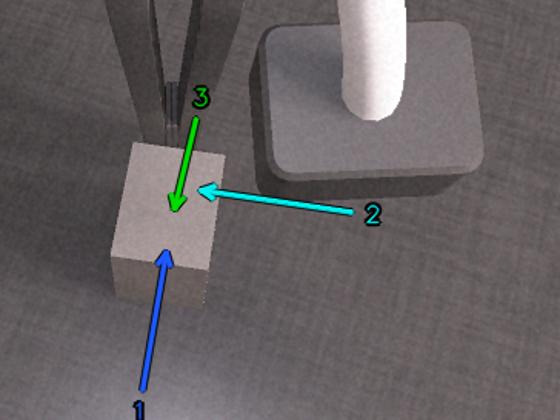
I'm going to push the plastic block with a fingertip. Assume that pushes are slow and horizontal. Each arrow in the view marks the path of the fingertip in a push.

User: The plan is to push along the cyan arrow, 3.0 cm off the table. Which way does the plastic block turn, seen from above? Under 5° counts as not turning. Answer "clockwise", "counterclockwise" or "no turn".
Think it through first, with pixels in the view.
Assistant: The push goes from [351, 212] to [201, 190].
In the view, it goes mostly left.
The center of mass is at [168, 228]. Projected to the push's height, it's at [169, 214].
The push's line passes above the center of mass.
Pushing left, above the center of mass, turns it counterclockwise.
Answer: counterclockwise
